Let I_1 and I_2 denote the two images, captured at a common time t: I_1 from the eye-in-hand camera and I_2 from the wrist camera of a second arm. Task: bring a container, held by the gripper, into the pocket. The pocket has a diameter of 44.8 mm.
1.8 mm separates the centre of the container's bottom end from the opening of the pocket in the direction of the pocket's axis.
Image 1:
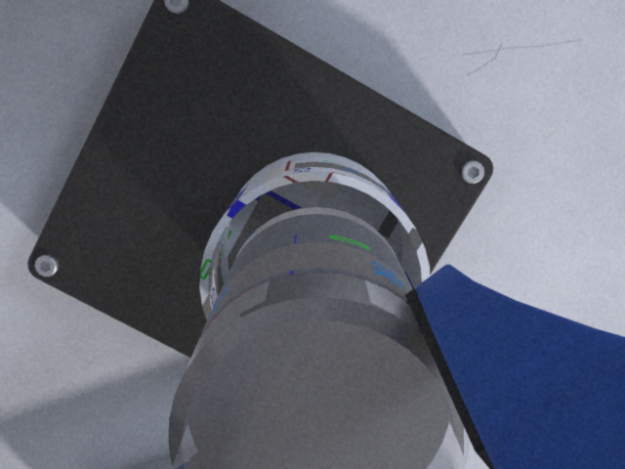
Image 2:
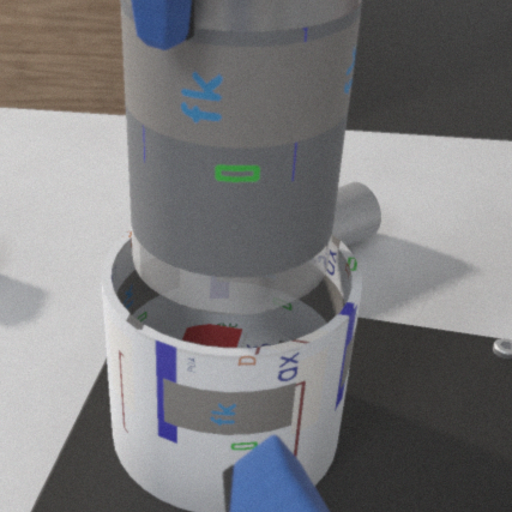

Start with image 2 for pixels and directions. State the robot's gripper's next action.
It's lined up and straight, so slide it straight in.
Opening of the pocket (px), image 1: (315, 286)
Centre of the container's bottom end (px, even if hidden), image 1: (316, 290)
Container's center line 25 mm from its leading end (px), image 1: (317, 334)
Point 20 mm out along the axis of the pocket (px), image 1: (315, 319)
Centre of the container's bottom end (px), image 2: (230, 262)
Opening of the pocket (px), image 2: (231, 270)
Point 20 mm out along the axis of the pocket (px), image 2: (235, 175)
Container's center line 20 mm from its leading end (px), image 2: (233, 165)
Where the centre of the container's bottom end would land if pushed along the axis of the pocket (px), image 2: (229, 270)
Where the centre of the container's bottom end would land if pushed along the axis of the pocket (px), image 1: (316, 288)
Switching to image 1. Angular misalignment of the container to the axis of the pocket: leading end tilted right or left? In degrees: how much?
0°
